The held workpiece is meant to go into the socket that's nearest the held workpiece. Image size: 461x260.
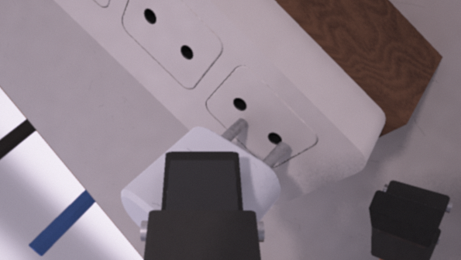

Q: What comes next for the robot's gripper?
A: Swing the held workpiece's tail end 6 degrees right and 5 degrees towards the camera, pivoting on its tip. Roll it 29 degrees clockwise, as seen from its tail end. Move the held workpiece 4.6 mm left and 1.6 mm towards the camera. Then slide it straight in.
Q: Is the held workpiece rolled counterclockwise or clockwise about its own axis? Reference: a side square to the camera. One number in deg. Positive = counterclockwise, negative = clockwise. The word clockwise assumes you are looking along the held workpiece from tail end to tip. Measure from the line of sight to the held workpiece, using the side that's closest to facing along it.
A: 22
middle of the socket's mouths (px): (257, 121)
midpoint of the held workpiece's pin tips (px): (263, 133)
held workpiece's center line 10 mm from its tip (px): (248, 148)
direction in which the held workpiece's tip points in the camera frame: [0.66, -0.61, 0.44]
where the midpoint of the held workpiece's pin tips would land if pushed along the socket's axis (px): (265, 131)
